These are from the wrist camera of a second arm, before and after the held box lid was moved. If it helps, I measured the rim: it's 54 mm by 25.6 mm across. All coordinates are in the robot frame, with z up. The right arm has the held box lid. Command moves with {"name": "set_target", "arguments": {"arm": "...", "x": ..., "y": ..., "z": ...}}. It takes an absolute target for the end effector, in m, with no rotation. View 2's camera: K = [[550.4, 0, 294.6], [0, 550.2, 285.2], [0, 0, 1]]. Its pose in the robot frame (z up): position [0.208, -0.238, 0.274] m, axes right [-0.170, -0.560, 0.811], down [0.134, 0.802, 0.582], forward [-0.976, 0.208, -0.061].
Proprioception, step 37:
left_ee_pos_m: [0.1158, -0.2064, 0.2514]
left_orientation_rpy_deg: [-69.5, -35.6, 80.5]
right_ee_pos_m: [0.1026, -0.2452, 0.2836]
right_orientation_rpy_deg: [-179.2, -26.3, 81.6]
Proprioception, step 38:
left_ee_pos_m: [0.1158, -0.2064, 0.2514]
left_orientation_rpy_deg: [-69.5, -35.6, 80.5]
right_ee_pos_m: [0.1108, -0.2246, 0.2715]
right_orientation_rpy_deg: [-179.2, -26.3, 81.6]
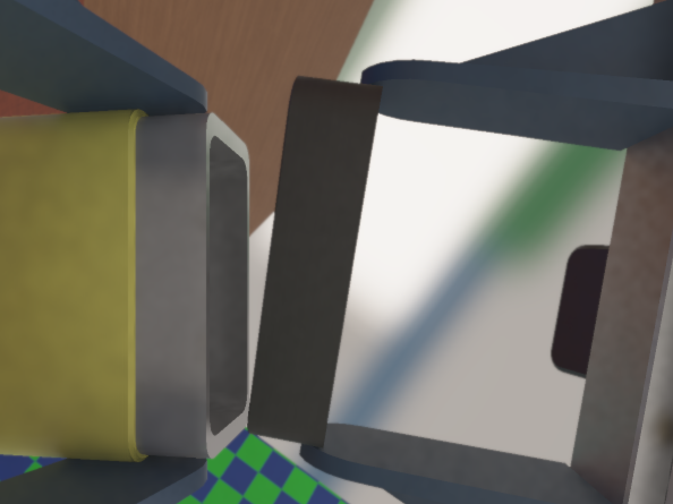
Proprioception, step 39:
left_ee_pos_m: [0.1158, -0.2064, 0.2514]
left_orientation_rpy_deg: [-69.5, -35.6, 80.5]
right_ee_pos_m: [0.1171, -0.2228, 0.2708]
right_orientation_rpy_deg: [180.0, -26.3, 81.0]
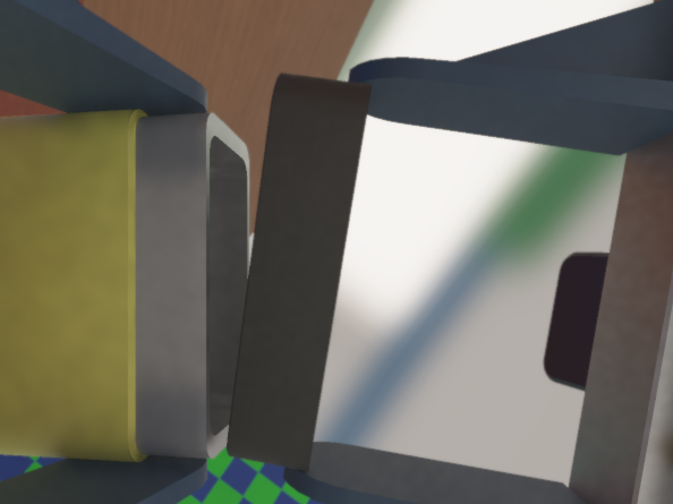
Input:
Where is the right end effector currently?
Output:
[0.1171, -0.2228, 0.2708]
